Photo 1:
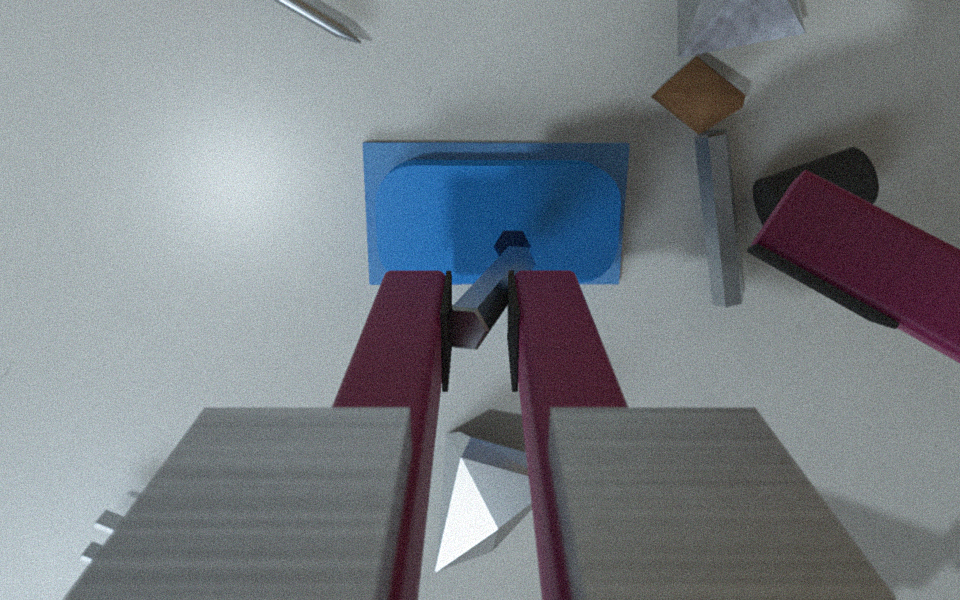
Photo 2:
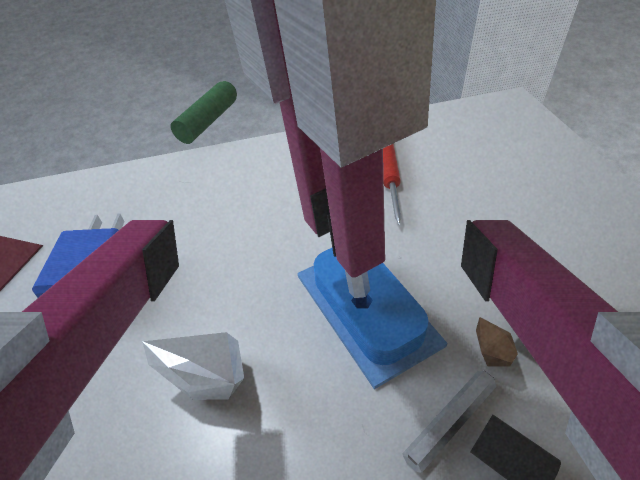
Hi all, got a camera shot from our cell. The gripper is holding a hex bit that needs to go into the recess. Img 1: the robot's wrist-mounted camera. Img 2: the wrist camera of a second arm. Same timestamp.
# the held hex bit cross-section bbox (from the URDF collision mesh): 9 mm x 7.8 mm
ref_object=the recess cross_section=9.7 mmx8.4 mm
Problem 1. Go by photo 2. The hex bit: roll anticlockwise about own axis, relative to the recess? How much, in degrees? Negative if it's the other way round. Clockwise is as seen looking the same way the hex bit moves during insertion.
0
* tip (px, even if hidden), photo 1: [518, 261]
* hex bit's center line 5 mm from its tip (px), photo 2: [358, 283]
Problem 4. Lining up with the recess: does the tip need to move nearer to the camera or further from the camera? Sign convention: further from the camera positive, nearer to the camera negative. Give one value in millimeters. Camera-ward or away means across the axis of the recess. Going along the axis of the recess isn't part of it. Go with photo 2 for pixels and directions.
2
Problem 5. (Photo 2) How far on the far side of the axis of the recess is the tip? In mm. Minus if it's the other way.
-2
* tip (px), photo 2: [359, 292]
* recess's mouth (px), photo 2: [362, 300]
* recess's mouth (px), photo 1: [512, 246]
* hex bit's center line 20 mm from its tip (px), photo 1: [499, 284]
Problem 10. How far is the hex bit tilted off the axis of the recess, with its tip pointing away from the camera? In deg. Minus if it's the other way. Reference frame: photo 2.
-14
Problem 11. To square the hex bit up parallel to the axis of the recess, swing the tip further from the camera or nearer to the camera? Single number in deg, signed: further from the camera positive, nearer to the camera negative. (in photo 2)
14
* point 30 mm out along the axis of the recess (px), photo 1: [523, 281]
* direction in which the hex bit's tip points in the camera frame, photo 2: [0.19, 0.83, 0.53]
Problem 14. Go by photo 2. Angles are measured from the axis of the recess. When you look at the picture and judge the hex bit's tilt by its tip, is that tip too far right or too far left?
The tip is too far right.
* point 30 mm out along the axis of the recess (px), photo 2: [363, 256]
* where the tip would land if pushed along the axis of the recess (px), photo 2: [359, 303]
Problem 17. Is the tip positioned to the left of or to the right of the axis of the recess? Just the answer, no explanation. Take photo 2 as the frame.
left
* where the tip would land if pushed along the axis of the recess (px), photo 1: [515, 253]
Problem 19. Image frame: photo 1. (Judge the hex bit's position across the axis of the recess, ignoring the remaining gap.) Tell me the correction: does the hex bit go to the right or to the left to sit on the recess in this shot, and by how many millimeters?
To the left, 1 millimeter
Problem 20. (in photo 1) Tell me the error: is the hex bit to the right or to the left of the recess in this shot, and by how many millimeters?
To the right, 1 millimeter
